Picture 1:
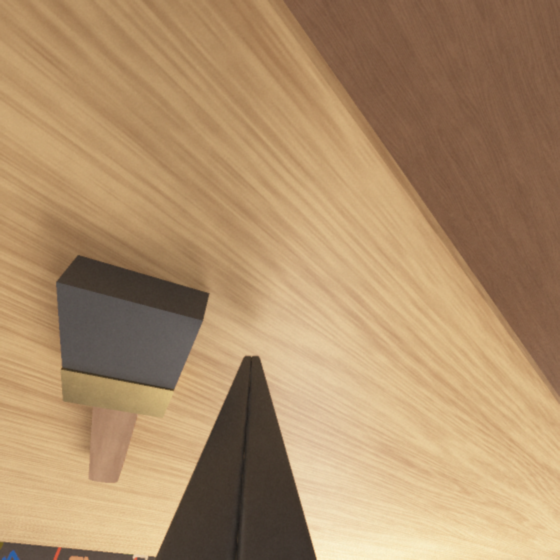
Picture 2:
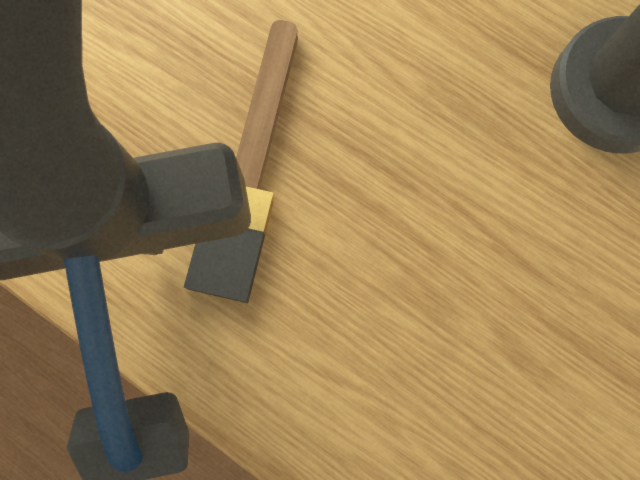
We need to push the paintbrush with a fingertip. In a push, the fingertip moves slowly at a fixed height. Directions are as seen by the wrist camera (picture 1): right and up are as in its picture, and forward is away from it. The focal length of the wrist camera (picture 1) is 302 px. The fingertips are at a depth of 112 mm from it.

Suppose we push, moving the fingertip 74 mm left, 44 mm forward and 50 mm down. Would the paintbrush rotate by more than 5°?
No
